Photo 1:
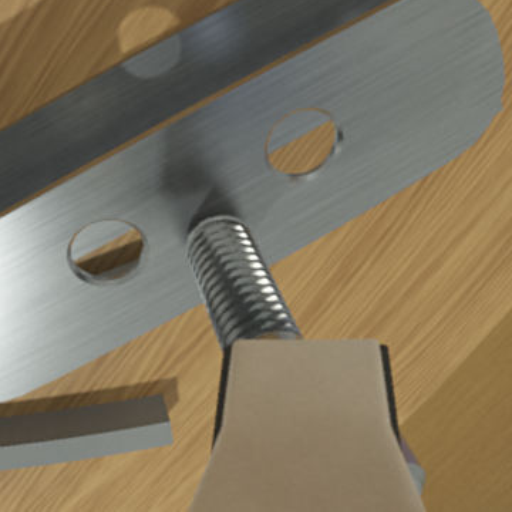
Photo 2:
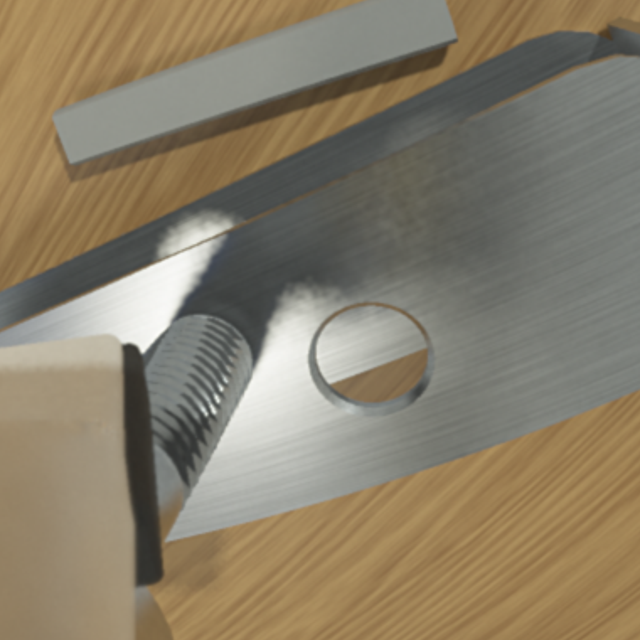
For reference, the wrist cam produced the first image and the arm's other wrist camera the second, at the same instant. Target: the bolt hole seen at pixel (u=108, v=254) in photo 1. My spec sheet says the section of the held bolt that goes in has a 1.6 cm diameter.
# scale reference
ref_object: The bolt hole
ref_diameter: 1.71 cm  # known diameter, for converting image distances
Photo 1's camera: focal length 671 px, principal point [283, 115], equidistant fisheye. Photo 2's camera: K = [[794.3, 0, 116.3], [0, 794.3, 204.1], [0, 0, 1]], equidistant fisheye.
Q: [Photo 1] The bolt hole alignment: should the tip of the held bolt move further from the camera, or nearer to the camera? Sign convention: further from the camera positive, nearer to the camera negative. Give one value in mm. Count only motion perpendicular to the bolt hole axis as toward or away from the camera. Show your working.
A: Photo 1: tip at [217, 240], bolt hole at [108, 254]
Photo 2: tip at [204, 361], bolt hole at [371, 361]
Let g be the gap along the axis, d the offset away from photo 1's camera, and s the offset to the right in photo 1
s ≈ 24.8 mm
In photo 1 it looks 1.9 mm out along the axis: 0.6 g + 0.79 d - 0.11 s = 1.9
In photo 2 it looks 3.3 mm out along the axis: 0.46 g - 0.85 d + 0.25 s = 3.3
Solving: g = 1.9 mm, d = 4.4 mm
Answer: -4.4

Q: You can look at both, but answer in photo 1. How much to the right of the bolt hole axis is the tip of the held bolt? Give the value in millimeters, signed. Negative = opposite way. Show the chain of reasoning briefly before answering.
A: Tip at [217, 240], bolt hole at [108, 254]
Gap along the axis ≈ 1.8 mm
Pushed straight in, it lands at [215, 236]
Its miss has a component of 107.6 px to the right
Scale that way ≈ 4.34 px/mm
Offset = 107.6 / 4.34 = 24.8 mm
Answer: 24.8

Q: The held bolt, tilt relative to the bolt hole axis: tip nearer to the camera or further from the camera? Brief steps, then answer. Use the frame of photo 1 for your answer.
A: If it were straight, the held bolt would be seen about 39° from end-on
It's seen about 43° from end-on
Its rear end leans 43 - 39 = 4° further from the camera, so its tip points nearer to the camera
Answer: Nearer

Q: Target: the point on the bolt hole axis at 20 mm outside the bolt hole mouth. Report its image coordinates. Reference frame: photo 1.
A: [120, 311]

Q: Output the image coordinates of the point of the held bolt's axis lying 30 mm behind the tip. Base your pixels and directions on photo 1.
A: [257, 334]

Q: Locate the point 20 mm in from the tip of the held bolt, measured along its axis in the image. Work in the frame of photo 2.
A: [163, 420]

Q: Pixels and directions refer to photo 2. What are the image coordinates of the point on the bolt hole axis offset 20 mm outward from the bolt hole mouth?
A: [359, 434]

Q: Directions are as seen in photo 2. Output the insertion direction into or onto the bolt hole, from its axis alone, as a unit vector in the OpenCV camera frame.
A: [0.35, -0.28, 0.89]

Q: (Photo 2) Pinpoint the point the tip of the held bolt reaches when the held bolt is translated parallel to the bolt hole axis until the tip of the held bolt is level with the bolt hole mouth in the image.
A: [207, 356]

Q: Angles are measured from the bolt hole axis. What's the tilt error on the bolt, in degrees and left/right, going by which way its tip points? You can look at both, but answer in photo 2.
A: 2° right

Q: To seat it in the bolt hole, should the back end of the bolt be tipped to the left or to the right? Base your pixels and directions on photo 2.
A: right

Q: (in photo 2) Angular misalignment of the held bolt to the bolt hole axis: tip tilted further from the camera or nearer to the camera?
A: Further

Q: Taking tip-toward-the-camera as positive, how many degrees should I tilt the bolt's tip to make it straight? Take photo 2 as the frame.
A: 4 degrees

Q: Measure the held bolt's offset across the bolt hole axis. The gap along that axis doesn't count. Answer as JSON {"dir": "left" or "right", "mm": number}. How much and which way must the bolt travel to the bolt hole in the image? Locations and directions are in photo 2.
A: {"dir": "right", "mm": 23.8}

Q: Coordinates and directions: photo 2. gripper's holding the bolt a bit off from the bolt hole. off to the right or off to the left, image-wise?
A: to the left
